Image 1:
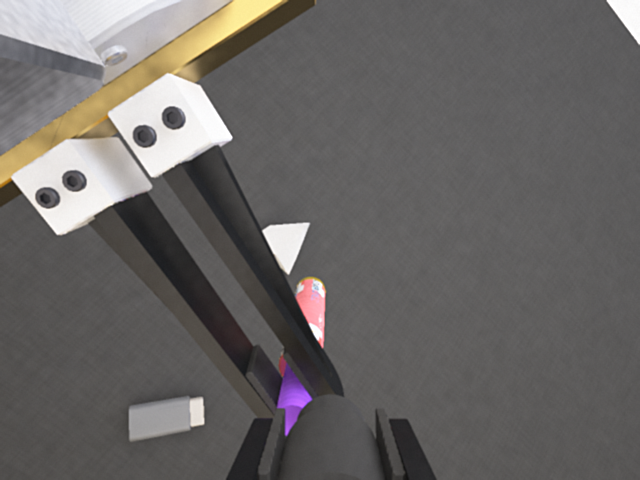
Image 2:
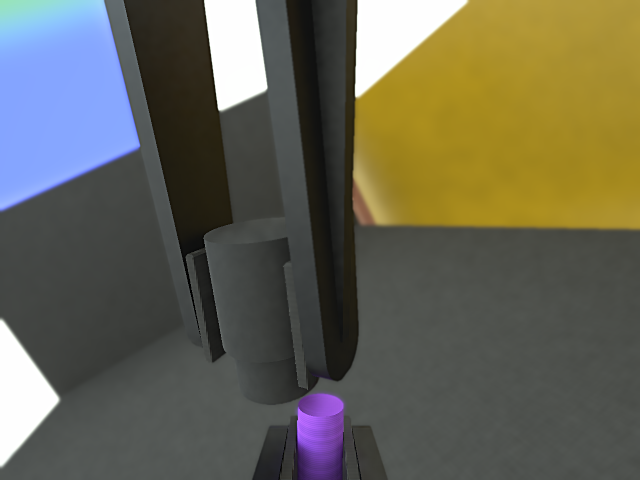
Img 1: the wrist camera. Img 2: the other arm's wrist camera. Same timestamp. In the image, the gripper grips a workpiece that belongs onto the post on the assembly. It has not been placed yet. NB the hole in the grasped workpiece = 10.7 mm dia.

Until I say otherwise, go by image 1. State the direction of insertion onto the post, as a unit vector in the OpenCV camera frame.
[0.02, -0.23, 0.97]

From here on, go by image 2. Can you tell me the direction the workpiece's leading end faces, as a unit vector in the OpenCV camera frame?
[0.09, 0.96, 0.25]

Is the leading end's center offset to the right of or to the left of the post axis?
left

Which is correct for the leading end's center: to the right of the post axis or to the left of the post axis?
left

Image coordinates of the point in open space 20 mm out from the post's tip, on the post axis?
(321, 316)

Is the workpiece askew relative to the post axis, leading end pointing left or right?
right

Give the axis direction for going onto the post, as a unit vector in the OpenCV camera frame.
[-0.01, 1.00, 0.07]

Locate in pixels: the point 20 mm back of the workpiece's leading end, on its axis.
(269, 299)

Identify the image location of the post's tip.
(320, 404)

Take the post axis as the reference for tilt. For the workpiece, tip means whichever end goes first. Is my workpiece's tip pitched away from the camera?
Yes.

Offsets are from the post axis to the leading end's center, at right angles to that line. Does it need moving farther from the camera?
No.

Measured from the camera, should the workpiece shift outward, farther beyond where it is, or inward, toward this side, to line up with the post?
Inward

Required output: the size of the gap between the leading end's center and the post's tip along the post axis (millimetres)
4.0

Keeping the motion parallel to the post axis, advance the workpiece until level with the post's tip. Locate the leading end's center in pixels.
(280, 394)

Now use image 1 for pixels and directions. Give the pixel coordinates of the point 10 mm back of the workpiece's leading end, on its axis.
(330, 450)

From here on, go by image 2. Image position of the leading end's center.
(280, 378)

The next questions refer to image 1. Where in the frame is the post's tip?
(292, 421)

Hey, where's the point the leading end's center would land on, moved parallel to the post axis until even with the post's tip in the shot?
(330, 418)

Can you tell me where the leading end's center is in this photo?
(330, 429)
